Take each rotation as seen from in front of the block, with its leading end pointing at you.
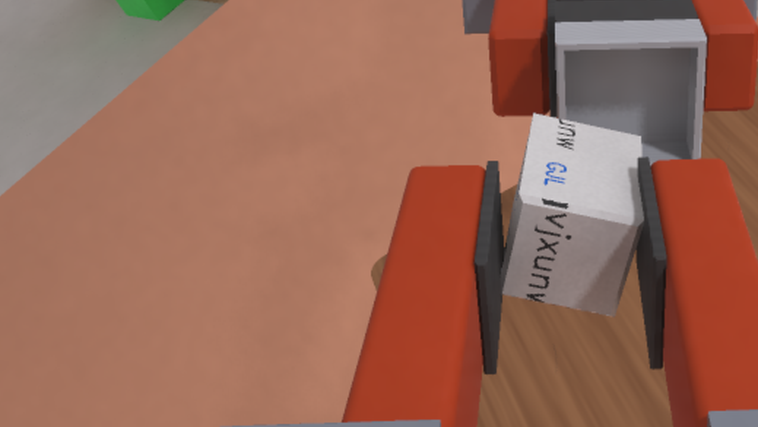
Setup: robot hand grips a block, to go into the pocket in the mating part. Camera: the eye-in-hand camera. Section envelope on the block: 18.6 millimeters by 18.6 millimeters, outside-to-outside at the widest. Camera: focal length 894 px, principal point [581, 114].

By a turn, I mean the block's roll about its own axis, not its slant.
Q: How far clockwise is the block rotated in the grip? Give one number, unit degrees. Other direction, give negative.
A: -14
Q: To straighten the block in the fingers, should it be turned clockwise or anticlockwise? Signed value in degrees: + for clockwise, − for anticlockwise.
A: +14
